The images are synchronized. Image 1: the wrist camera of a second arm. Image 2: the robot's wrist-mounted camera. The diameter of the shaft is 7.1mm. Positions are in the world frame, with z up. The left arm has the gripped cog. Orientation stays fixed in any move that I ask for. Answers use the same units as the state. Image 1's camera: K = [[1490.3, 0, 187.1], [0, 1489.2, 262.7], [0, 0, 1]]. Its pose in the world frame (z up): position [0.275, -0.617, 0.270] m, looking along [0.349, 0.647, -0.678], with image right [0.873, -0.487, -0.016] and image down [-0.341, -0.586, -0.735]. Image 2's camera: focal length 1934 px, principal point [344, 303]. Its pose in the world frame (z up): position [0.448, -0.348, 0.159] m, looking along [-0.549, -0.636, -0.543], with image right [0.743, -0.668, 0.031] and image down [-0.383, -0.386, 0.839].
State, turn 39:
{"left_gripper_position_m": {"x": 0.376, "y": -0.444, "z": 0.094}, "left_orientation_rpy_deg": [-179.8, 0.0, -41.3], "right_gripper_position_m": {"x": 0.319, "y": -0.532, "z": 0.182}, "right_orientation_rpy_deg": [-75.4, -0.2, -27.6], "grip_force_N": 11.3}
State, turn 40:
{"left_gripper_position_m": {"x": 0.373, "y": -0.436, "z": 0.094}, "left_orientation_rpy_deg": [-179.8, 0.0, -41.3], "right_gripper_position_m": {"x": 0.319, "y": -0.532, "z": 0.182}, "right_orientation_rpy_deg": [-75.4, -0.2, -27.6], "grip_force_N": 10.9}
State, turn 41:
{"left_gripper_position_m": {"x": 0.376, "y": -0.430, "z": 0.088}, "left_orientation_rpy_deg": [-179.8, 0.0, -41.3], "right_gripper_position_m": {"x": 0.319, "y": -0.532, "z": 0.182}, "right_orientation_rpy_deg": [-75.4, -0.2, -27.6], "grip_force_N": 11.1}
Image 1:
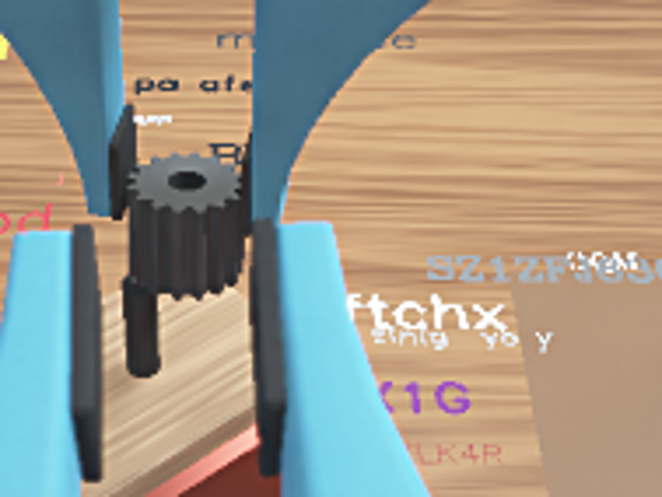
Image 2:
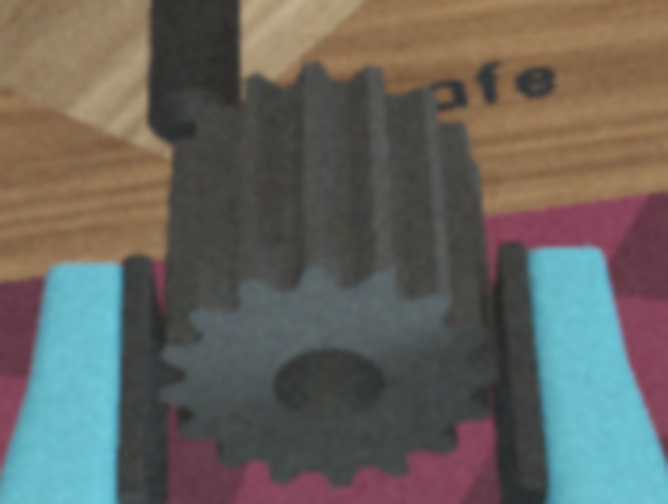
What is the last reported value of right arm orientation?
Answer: [-75.4, -0.2, -27.6]
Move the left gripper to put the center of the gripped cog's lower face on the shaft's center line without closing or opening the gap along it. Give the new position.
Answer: {"x": 0.369, "y": -0.424, "z": 0.088}
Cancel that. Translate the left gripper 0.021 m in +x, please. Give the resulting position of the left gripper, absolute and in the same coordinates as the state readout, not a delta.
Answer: {"x": 0.397, "y": -0.430, "z": 0.088}
